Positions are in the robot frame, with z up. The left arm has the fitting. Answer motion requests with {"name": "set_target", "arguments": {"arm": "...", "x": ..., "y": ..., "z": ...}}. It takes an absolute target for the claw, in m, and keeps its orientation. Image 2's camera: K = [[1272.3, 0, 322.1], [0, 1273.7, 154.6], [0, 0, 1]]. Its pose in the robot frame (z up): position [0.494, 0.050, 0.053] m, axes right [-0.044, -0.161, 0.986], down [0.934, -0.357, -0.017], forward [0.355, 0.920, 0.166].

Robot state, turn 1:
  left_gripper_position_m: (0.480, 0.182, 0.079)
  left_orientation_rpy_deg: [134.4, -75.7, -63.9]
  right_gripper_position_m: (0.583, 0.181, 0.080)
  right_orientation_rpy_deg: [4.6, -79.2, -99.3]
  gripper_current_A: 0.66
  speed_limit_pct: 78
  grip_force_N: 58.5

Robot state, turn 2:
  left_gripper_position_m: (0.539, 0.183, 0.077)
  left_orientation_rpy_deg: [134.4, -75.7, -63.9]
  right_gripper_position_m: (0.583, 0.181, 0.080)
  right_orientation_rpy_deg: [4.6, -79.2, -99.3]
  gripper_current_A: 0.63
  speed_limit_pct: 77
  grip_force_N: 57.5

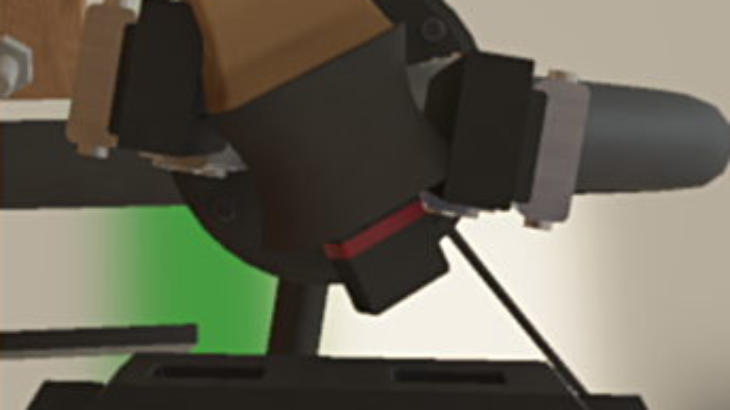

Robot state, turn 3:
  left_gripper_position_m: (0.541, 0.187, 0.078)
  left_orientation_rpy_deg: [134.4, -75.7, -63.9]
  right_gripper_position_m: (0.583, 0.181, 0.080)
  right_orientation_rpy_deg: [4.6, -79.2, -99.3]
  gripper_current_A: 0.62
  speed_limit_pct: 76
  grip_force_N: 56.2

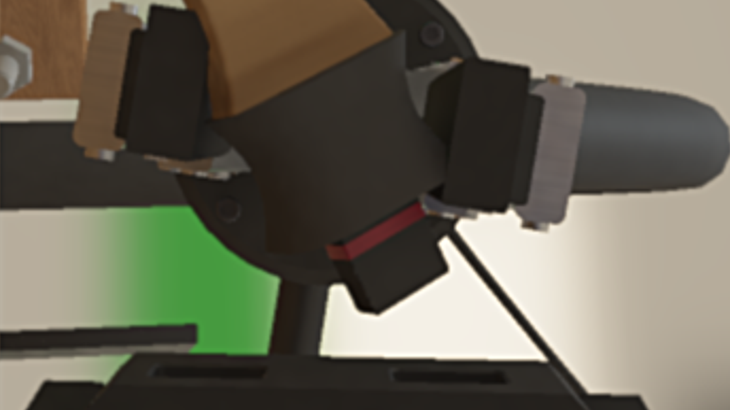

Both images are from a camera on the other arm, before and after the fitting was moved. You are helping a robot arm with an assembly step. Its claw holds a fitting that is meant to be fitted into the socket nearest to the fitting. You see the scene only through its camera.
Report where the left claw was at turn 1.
(0.480, 0.182, 0.079)
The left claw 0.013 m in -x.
{"name": "set_target", "arguments": {"arm": "left", "x": 0.528, "y": 0.187, "z": 0.078}}
